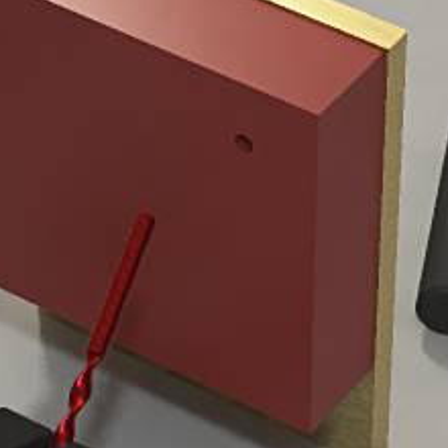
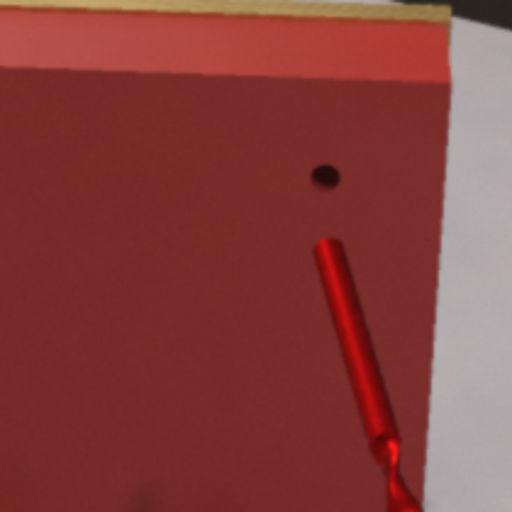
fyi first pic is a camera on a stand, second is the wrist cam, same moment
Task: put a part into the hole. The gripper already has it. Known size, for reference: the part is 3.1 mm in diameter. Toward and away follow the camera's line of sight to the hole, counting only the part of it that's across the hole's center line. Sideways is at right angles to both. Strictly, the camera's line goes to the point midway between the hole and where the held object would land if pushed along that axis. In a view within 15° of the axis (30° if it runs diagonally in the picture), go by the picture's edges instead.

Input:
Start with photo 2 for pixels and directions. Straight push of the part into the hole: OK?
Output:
No. Tilt the part's back end 14.3 degrees to the left and 19.8 degrees toward the viewer, pivoting on its leading end. Shift the part 0.6 mm to the left and 4.9 mm away from the viewer. Then guide it straight in.
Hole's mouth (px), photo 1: (243, 143)
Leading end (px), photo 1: (147, 217)
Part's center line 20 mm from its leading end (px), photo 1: (104, 330)
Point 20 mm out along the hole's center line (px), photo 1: (170, 214)
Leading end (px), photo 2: (327, 247)
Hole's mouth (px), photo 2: (325, 178)
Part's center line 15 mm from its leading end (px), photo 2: (361, 363)
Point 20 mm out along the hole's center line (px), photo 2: (320, 258)
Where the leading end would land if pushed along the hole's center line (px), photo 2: (332, 138)
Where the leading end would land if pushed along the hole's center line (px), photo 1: (247, 121)
